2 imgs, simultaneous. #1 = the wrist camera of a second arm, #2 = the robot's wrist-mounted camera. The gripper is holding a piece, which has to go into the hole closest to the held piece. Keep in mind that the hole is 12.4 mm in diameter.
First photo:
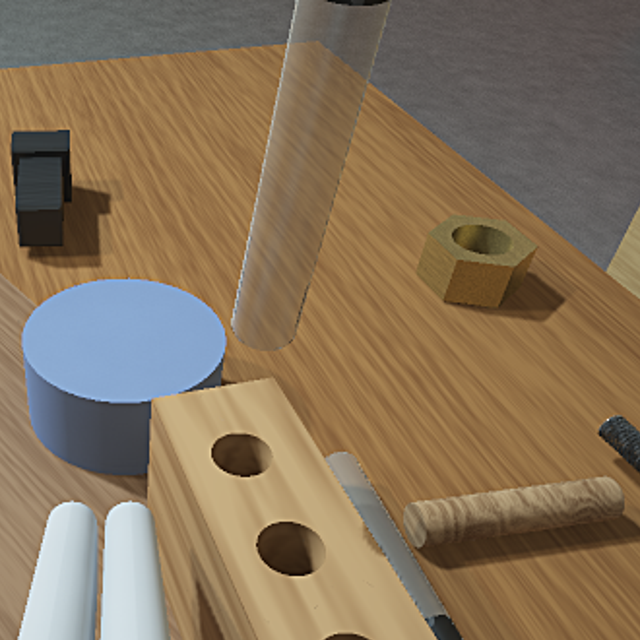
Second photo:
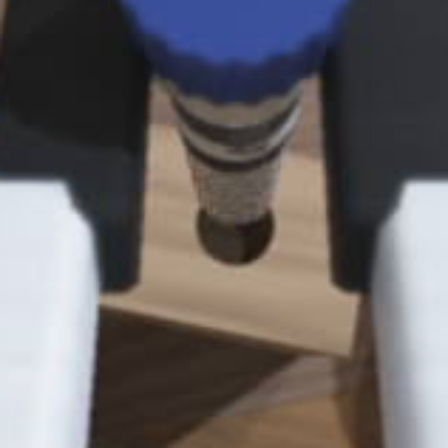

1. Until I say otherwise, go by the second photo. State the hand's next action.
Swing the piece's tail end 5 deg right, pivoting on its tip. Shift the piece 3.2 mm right and 2.4 mm toward the bottom of the picture. Then push it straight in.
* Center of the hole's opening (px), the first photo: (241, 454)
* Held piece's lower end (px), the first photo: (262, 331)
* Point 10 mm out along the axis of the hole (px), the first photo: (247, 417)
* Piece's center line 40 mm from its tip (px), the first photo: (320, 95)
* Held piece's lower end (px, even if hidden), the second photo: (235, 183)
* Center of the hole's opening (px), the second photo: (235, 225)
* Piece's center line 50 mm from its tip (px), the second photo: (235, 119)
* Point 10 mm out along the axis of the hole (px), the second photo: (241, 219)
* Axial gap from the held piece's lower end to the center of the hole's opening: 33.4 mm
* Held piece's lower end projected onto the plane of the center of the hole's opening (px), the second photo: (214, 209)
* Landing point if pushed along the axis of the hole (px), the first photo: (240, 468)
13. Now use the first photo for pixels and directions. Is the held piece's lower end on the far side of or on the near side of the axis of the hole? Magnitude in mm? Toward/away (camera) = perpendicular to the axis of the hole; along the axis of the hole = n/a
Near side, 4.0 mm
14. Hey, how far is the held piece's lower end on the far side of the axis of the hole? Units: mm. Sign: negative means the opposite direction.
-4.0
